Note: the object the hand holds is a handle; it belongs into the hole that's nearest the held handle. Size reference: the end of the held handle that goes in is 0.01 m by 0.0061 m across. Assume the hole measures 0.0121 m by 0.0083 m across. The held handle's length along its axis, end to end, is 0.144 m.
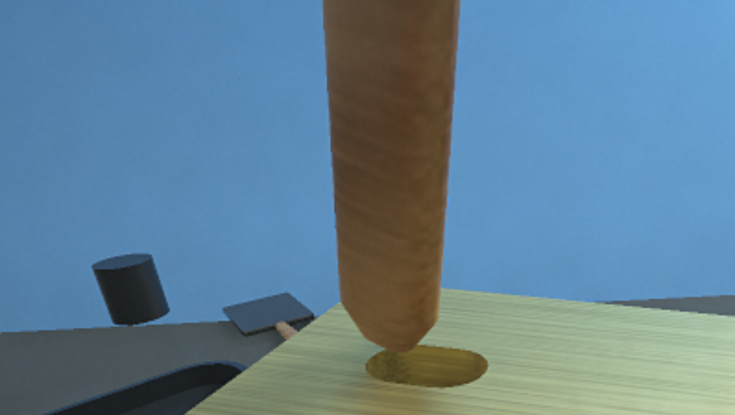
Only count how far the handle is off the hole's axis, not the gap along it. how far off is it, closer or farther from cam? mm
farther, 4.5 mm

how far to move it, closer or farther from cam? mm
closer, 4.5 mm

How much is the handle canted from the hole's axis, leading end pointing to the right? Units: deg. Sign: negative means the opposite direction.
-5

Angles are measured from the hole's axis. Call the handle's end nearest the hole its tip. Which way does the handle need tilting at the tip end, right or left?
Right

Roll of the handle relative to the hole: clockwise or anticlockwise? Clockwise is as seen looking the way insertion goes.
clockwise

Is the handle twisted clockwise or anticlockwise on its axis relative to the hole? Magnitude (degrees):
clockwise, 11°

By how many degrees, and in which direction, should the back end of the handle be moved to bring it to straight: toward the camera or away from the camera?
19°, away from the camera

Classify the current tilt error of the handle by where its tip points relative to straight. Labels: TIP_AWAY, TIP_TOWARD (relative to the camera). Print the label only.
TIP_AWAY

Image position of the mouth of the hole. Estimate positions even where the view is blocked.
(427, 364)

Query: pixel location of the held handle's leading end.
(389, 335)

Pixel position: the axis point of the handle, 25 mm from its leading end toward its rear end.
(390, 98)

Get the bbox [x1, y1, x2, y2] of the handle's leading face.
[360, 318, 418, 352]

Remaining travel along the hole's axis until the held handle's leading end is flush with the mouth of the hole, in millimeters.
1.5 mm

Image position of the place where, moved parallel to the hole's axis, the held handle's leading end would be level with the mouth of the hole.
(391, 348)

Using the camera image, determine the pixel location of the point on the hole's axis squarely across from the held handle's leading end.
(426, 351)

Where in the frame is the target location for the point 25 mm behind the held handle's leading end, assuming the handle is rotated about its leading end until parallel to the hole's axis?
(359, 69)
